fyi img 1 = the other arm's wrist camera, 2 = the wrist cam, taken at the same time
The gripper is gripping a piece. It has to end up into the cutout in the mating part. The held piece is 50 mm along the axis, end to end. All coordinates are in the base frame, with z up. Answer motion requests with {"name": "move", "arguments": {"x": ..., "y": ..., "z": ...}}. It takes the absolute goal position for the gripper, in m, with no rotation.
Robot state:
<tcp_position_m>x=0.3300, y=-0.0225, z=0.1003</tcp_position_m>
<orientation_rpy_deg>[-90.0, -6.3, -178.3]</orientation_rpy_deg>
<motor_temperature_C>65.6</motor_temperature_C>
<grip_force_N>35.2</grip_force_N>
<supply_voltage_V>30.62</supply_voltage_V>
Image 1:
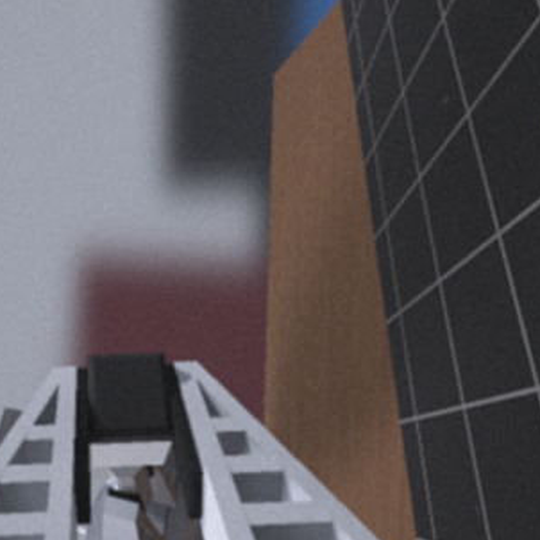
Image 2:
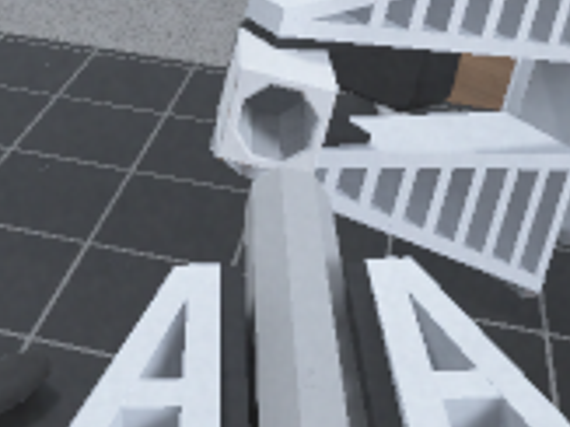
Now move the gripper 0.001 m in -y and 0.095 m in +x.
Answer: {"name": "move", "arguments": {"x": 0.4250, "y": -0.0235, "z": 0.1003}}
